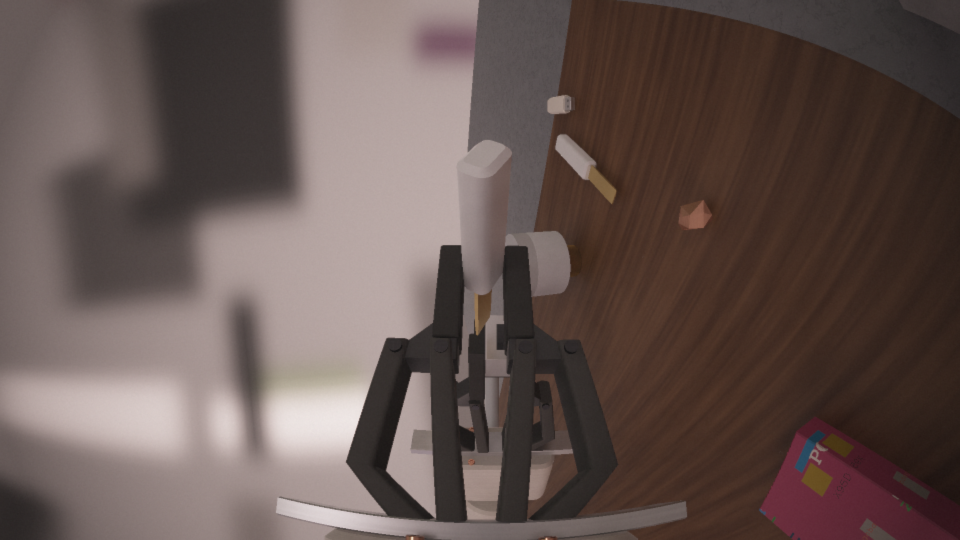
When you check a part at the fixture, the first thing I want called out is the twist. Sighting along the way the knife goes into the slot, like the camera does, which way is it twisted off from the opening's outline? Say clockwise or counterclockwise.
clockwise

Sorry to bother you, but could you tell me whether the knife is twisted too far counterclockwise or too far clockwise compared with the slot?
Clockwise

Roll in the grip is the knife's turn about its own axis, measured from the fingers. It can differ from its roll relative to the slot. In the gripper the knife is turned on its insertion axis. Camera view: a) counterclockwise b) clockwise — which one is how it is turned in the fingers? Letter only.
b

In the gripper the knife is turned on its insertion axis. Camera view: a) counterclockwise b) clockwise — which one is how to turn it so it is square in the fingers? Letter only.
a

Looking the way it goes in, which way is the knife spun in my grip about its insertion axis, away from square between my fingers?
Clockwise

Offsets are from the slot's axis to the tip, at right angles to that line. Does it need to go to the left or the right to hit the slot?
right

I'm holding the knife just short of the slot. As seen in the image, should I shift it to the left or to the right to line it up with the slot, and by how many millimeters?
To the right, 9.4 mm

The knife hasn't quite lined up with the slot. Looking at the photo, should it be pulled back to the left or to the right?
It should be pulled back to the right.
